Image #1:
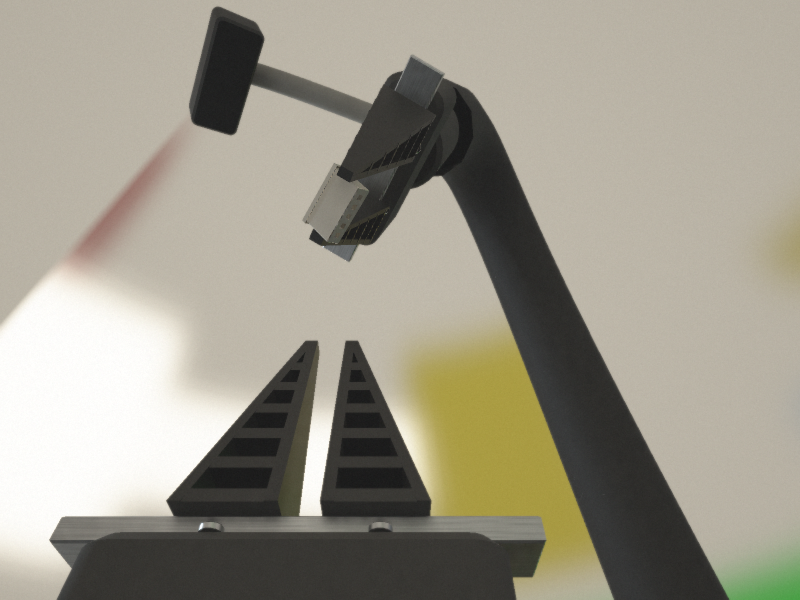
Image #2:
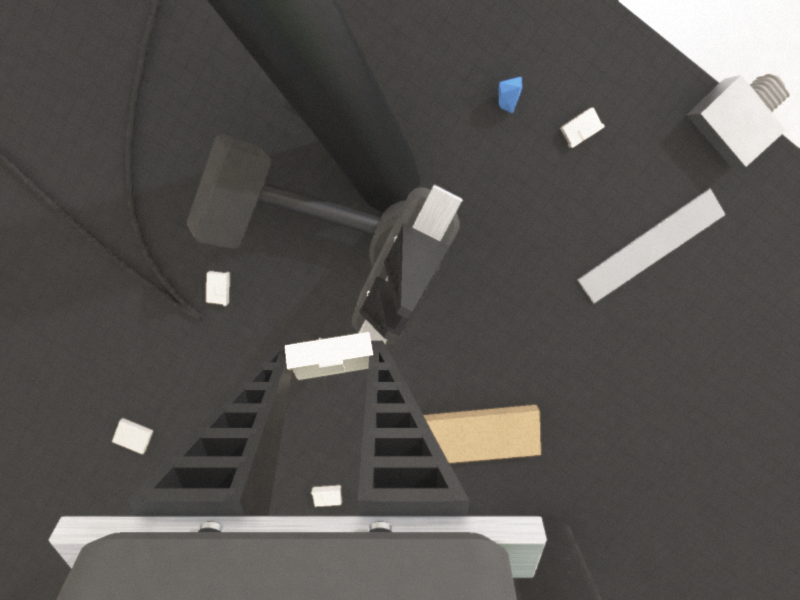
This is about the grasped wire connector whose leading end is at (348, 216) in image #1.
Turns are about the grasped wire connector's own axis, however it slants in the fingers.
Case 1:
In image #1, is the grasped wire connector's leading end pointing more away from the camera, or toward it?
toward
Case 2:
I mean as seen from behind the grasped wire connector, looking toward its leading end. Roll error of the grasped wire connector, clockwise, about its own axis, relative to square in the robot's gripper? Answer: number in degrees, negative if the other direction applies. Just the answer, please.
-10
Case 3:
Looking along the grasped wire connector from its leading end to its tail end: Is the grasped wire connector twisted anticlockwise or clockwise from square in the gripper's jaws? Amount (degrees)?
clockwise, 10°
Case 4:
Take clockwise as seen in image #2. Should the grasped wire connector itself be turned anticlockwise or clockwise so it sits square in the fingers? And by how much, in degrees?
clockwise, 10°
